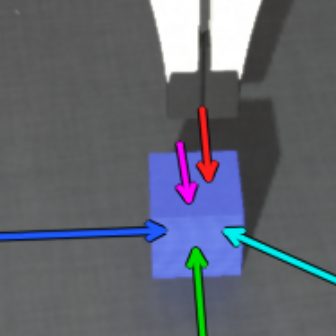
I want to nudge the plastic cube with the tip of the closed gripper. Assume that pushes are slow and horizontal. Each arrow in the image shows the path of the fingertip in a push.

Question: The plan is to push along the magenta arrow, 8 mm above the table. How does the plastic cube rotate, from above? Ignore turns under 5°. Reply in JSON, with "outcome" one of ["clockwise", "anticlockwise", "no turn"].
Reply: {"outcome": "no turn"}
